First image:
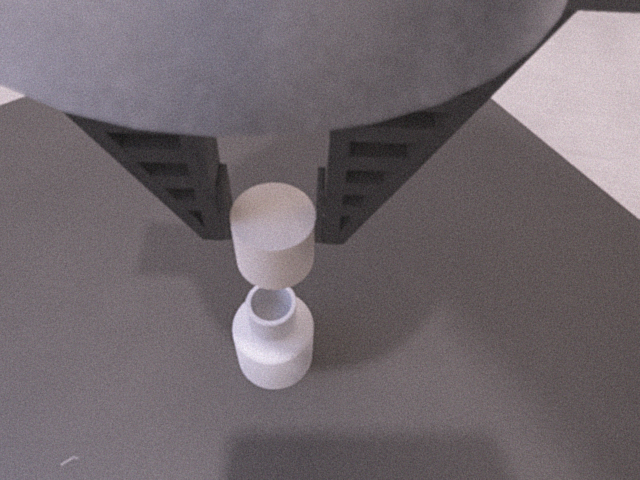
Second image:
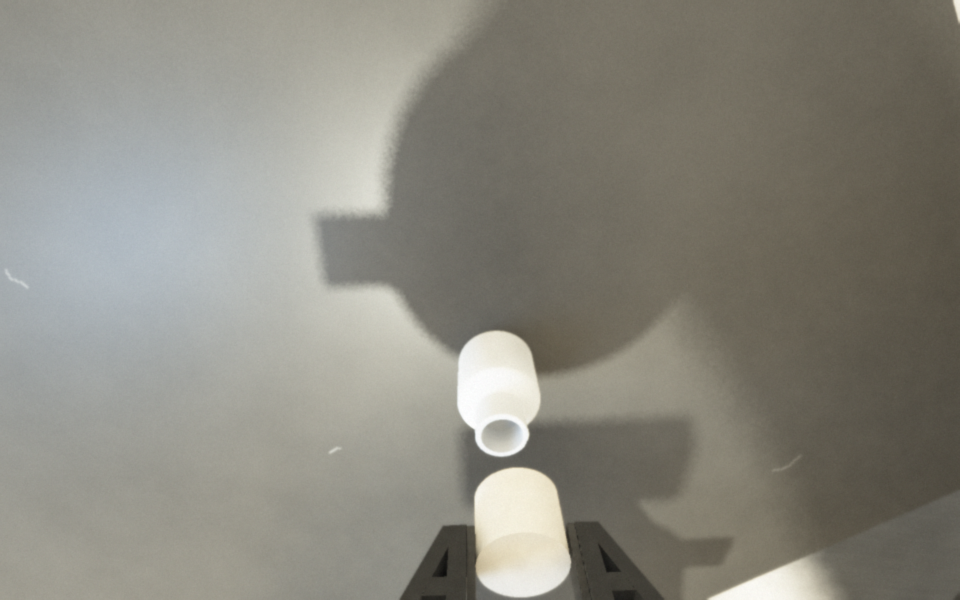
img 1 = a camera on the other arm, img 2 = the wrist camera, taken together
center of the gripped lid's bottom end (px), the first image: [275, 257]
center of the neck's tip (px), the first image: [271, 302]
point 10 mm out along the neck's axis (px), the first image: [269, 284]
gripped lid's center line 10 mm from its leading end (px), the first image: [274, 233]
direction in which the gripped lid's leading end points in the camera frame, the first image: [-0.03, 0.57, 0.82]
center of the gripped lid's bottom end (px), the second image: [516, 498]
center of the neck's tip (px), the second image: [502, 436]
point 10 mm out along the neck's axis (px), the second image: [504, 463]
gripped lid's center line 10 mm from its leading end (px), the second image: [520, 536]
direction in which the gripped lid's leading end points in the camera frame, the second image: [-0.02, -0.43, 0.90]
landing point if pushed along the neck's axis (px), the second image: [509, 433]
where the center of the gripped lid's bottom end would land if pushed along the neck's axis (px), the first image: [278, 299]
